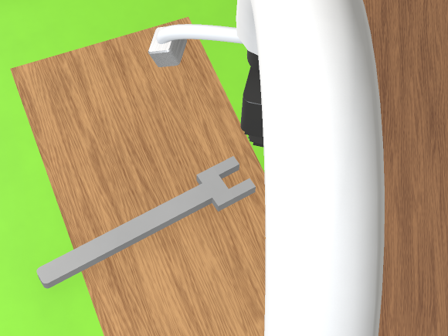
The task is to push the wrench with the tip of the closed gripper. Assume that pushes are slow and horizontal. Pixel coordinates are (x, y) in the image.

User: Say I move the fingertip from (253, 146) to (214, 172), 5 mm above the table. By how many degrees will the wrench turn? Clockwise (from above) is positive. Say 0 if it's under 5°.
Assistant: 0
